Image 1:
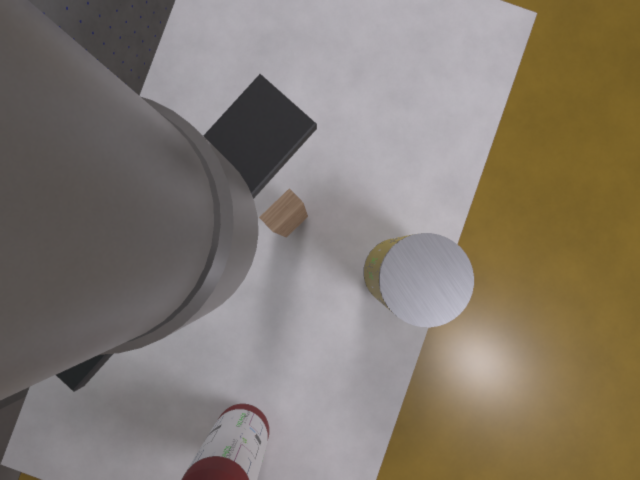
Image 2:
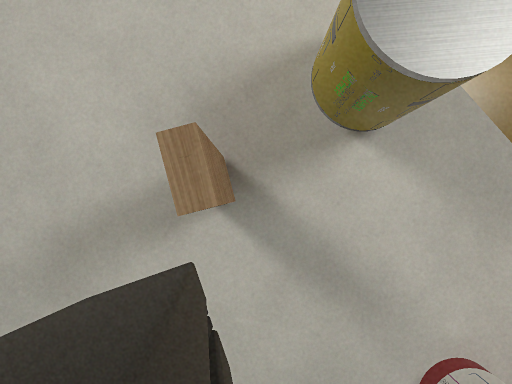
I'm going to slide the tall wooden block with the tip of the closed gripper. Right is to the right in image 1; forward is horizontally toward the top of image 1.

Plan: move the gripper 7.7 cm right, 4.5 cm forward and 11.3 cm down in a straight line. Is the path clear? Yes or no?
Yes
